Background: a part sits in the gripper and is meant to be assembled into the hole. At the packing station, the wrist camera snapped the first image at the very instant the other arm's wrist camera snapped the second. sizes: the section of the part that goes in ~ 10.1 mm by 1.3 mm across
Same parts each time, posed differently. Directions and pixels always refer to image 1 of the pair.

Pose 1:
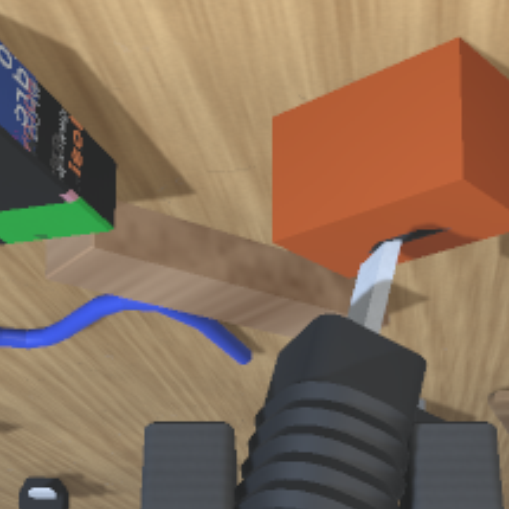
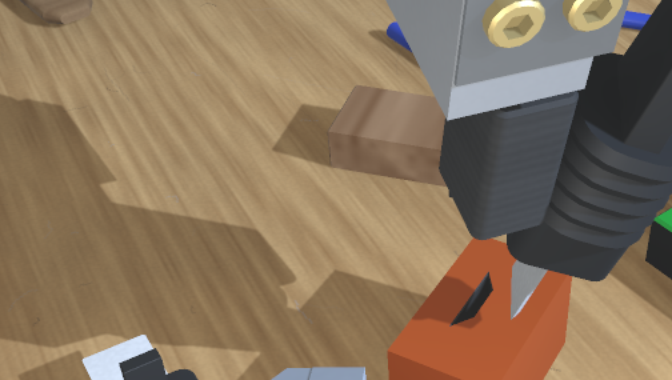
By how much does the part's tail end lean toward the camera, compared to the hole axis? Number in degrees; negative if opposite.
17
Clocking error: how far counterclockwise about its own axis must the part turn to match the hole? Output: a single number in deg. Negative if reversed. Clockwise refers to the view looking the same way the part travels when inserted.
-26
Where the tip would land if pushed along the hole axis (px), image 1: (376, 223)
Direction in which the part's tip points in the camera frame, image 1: [0.24, -0.88, 0.42]

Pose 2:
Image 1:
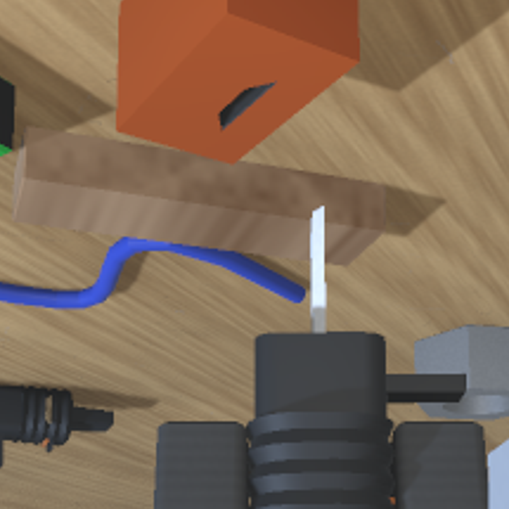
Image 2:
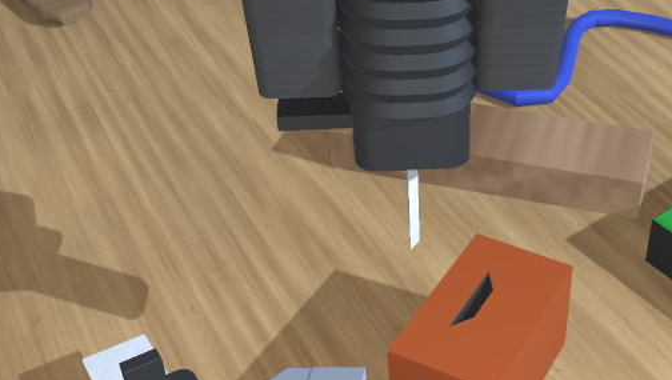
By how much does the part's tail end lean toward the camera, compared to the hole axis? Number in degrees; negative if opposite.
0
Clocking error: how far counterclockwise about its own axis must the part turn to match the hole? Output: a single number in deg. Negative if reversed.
-32
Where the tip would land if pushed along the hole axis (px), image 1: (315, 106)
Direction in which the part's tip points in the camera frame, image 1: [0.00, -0.99, 0.17]

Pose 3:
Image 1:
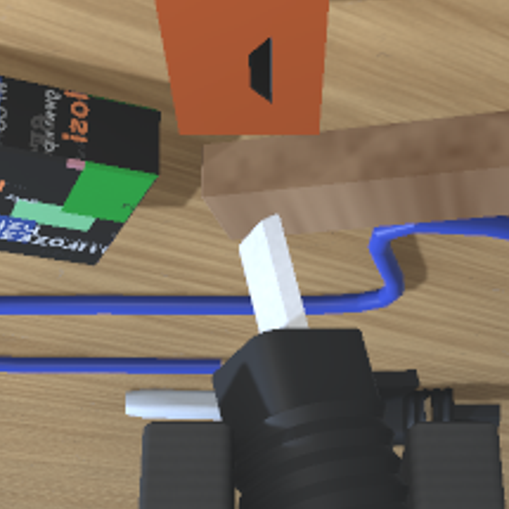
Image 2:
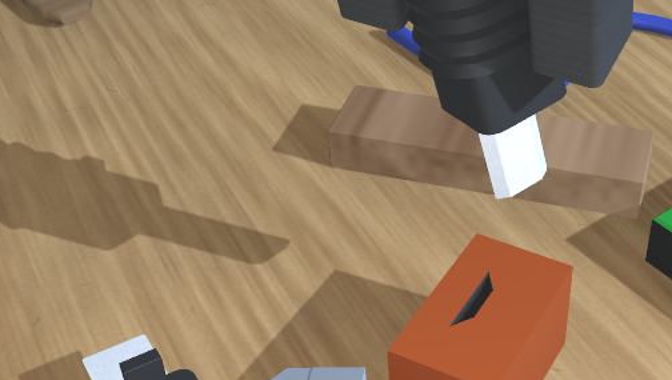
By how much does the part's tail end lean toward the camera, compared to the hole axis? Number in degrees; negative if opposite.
4
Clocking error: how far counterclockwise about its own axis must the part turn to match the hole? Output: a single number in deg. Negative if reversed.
30
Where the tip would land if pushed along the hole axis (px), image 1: (254, 135)
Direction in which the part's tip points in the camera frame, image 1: [-0.23, -0.95, 0.22]

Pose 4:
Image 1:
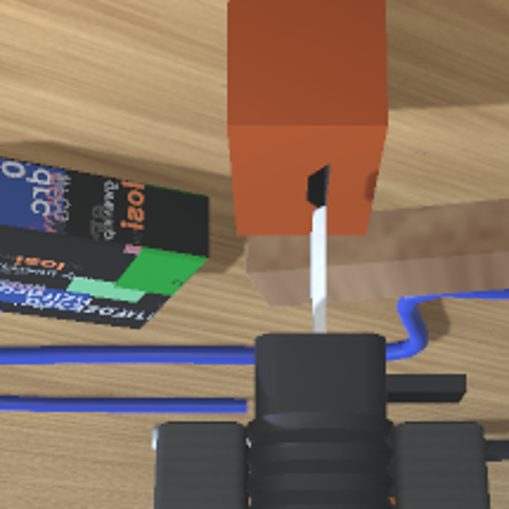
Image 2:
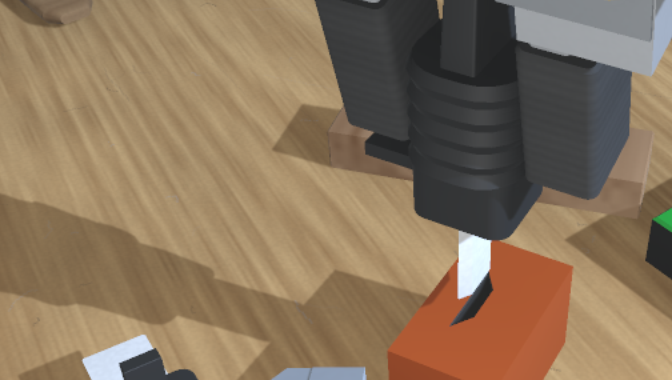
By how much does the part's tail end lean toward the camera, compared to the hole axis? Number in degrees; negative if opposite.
0
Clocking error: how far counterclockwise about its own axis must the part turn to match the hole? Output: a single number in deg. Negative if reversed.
0
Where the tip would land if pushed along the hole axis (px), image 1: (317, 189)
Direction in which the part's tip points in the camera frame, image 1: [0.00, -0.99, 0.16]

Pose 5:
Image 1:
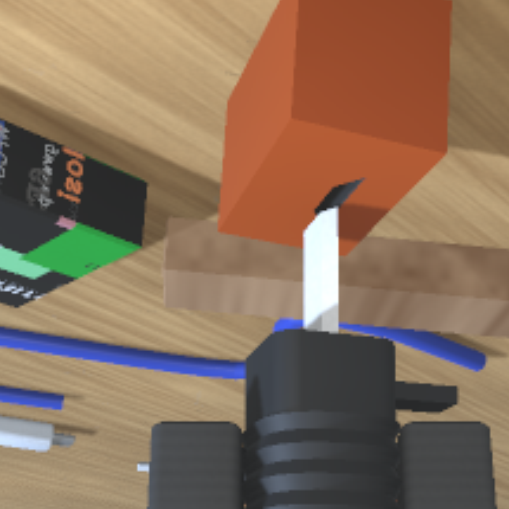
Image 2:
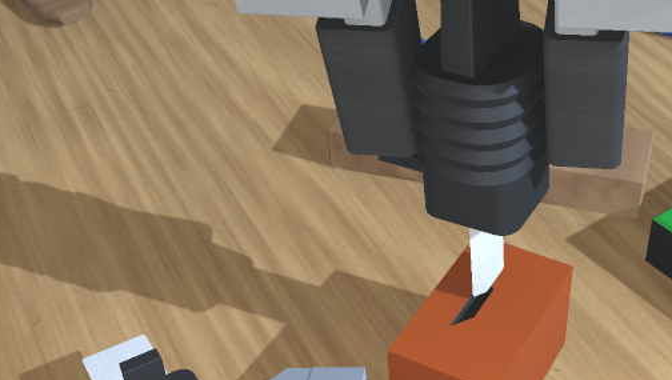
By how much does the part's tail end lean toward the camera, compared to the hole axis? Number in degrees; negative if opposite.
-1
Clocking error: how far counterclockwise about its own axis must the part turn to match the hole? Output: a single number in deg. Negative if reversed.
0
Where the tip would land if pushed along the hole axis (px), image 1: (317, 217)
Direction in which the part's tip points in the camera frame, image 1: [0.00, -0.99, 0.16]

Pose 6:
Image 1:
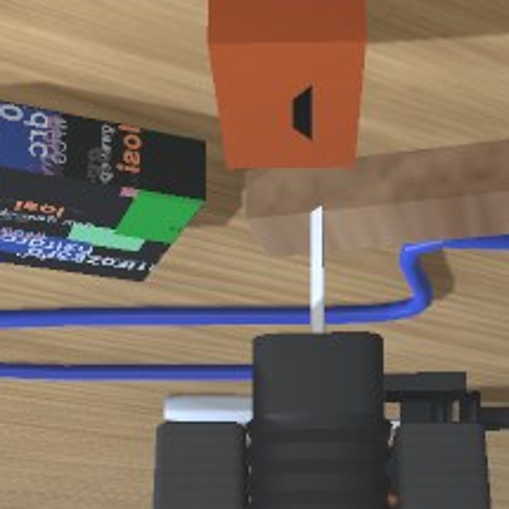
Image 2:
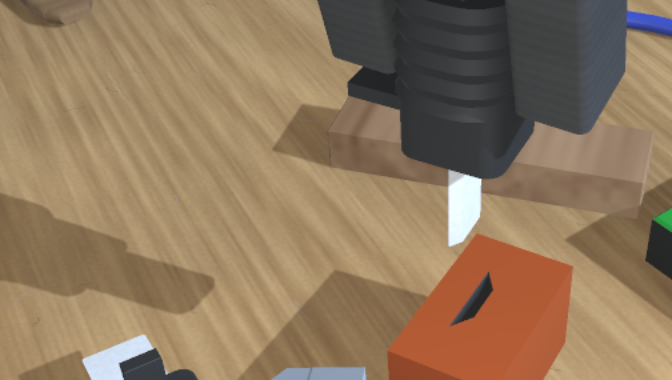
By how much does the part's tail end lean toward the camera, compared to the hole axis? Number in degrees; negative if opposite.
0
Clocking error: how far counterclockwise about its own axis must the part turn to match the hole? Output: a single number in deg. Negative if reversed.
-2
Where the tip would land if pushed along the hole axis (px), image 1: (317, 114)
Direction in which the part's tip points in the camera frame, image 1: [0.00, -0.99, 0.16]
